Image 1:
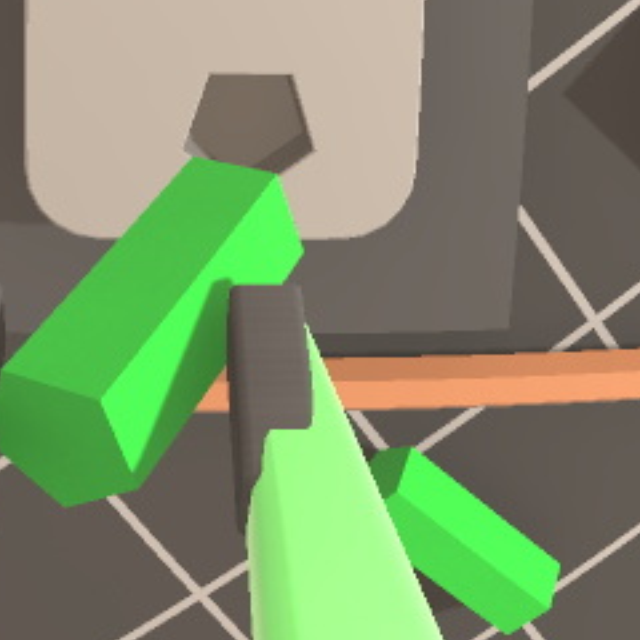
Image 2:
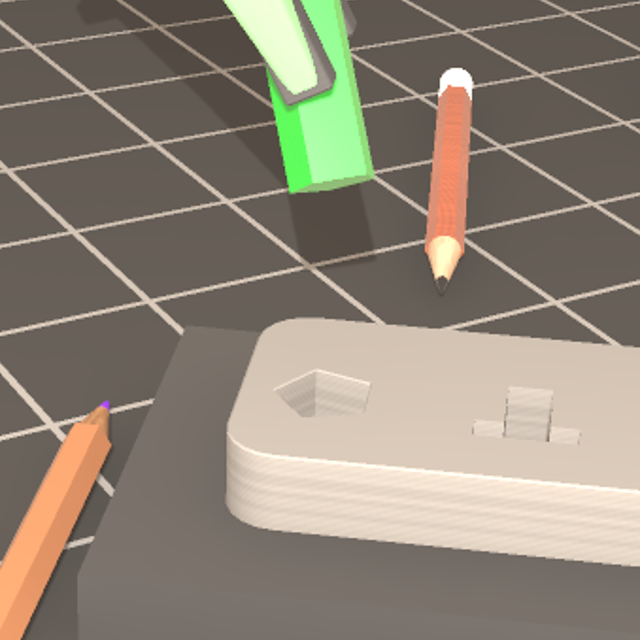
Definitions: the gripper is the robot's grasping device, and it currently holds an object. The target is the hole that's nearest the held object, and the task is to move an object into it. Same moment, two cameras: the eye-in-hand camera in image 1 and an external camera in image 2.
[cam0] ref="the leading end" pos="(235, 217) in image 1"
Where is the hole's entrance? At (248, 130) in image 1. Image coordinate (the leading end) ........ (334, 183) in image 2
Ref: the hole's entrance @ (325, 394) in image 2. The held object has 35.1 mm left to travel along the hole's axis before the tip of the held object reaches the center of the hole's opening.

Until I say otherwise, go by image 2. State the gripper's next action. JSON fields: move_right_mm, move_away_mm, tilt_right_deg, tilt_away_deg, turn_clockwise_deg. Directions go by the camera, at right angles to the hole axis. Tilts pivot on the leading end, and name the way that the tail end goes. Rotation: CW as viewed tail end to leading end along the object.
{"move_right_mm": -0.2, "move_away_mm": -4.5, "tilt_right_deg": 13, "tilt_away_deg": -30, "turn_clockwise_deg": 0}
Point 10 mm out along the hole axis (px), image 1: (256, 150)
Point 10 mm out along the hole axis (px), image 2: (327, 339)
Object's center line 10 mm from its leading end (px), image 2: (322, 121)
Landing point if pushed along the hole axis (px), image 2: (327, 380)
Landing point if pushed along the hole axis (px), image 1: (211, 132)
